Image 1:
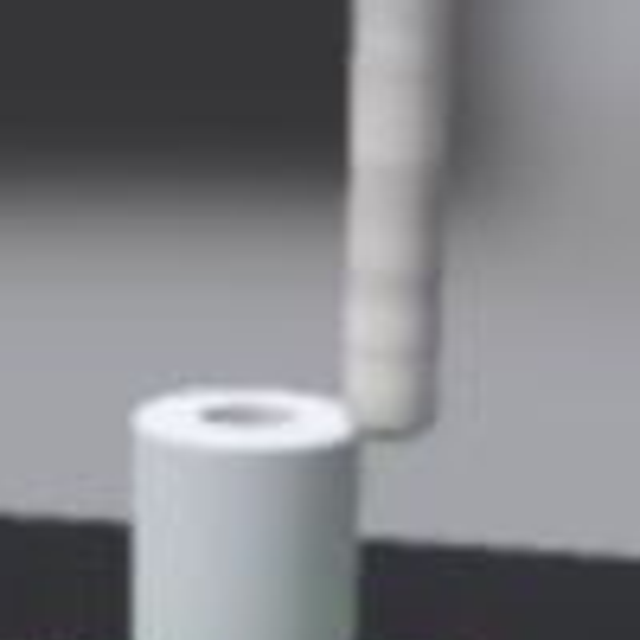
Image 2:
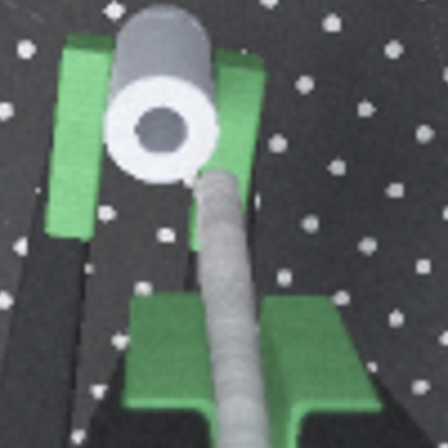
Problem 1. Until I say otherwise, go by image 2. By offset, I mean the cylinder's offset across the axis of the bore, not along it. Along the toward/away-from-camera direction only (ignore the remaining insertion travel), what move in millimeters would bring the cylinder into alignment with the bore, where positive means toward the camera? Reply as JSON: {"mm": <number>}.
{"mm": 9.4}
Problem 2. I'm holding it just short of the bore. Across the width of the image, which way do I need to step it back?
To the left.
